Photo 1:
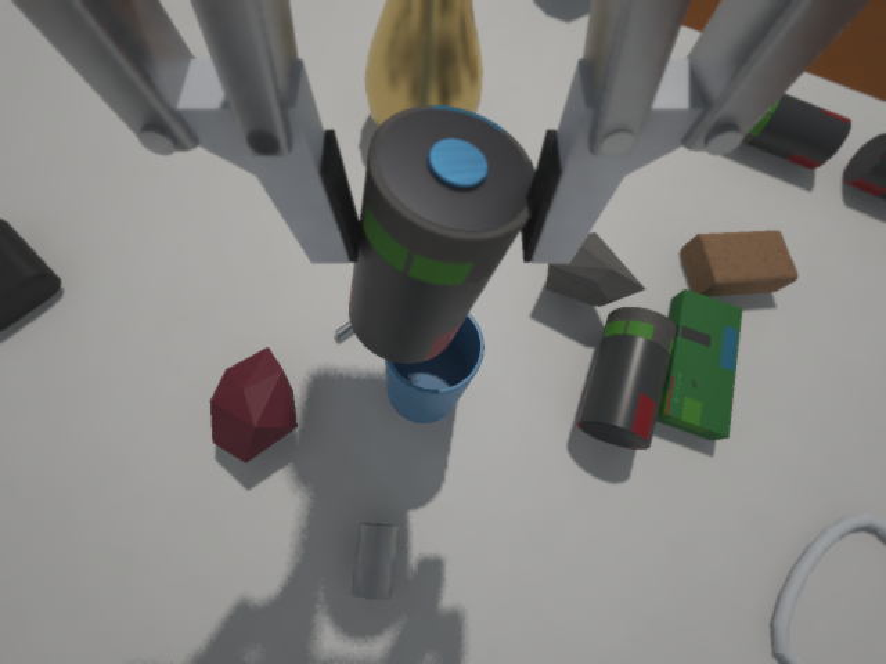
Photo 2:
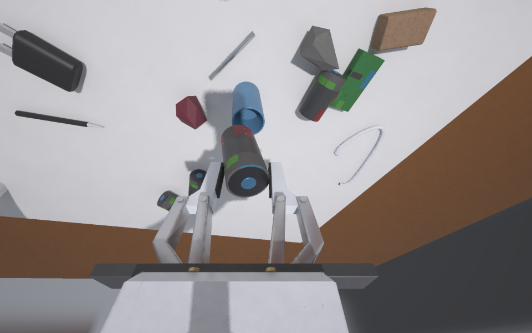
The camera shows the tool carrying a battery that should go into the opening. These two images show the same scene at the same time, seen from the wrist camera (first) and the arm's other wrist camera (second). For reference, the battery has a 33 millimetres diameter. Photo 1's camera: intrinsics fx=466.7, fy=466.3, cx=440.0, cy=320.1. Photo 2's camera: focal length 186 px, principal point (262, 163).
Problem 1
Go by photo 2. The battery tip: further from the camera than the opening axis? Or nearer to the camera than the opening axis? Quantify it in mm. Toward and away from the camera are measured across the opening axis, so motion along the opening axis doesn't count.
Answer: 0.7 mm further
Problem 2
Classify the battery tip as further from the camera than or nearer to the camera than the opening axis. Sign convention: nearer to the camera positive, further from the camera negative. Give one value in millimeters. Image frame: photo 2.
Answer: -0.7
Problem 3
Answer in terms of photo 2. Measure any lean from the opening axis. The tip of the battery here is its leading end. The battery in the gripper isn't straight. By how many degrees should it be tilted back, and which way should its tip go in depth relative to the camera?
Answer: 6°, tip toward the camera
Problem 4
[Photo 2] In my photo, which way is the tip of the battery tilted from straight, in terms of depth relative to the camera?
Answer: Away from the camera
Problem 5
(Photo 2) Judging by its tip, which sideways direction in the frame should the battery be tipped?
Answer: Right
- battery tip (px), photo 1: (404, 312)
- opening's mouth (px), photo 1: (434, 344)
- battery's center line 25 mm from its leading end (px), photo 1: (420, 268)
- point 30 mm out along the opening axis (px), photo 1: (442, 313)
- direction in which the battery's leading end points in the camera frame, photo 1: [-0.23, 0.43, 0.87]
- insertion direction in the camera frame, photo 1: [-0.09, 0.36, 0.93]
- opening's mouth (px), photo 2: (248, 122)
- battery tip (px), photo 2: (237, 139)
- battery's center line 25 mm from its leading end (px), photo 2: (241, 154)
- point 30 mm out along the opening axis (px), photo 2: (249, 139)
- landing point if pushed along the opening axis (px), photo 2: (237, 123)
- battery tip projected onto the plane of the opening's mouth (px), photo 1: (402, 343)
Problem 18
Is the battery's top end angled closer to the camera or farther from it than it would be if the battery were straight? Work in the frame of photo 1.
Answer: It's angled farther from the camera.
